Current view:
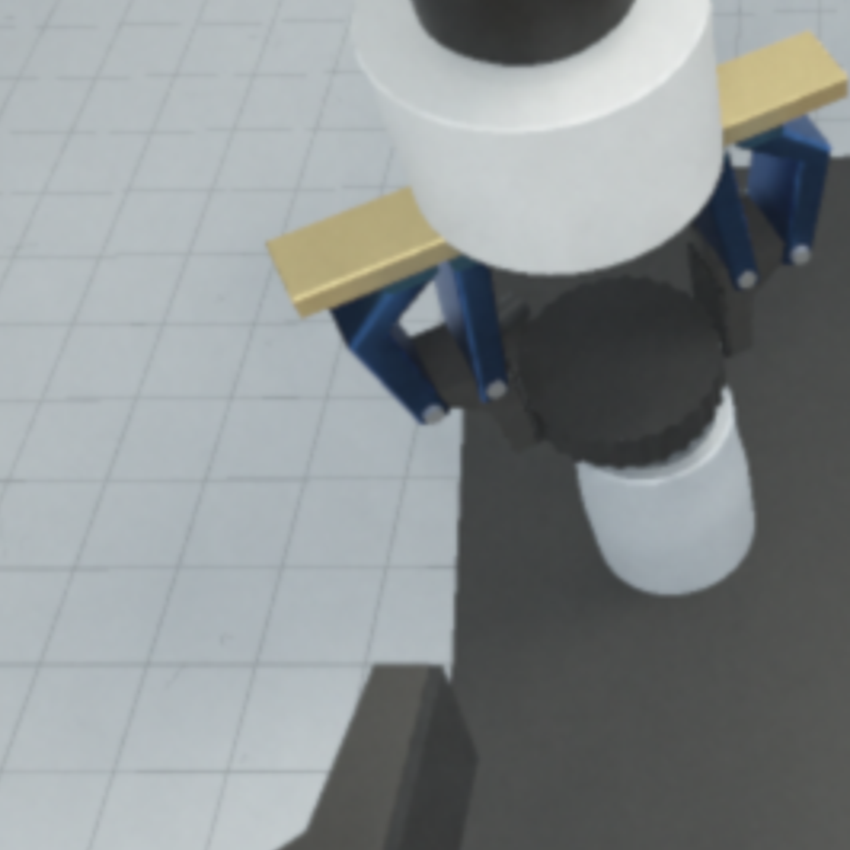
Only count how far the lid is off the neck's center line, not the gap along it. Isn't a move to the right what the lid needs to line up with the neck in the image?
Yes

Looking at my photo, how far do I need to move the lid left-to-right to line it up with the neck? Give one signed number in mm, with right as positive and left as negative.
+4.0 mm
